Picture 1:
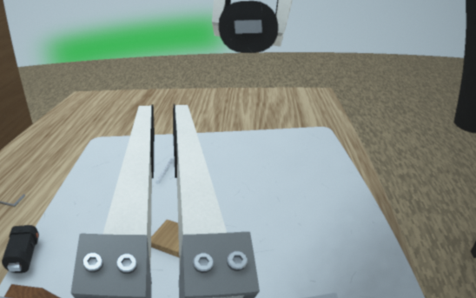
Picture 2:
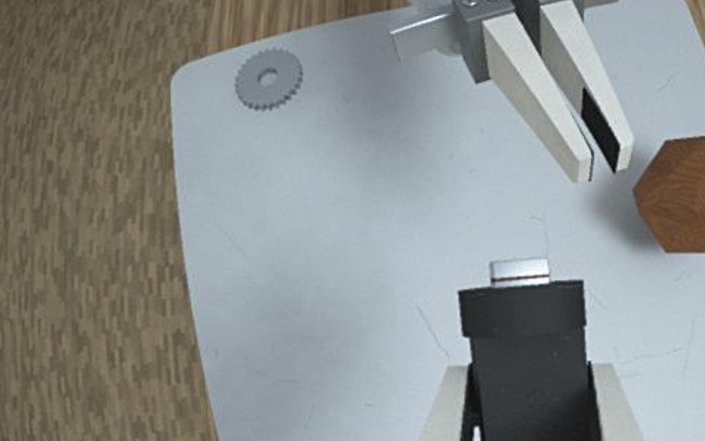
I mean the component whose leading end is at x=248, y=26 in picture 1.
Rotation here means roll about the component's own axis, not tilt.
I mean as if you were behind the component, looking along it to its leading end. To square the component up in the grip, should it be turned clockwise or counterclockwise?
Counterclockwise
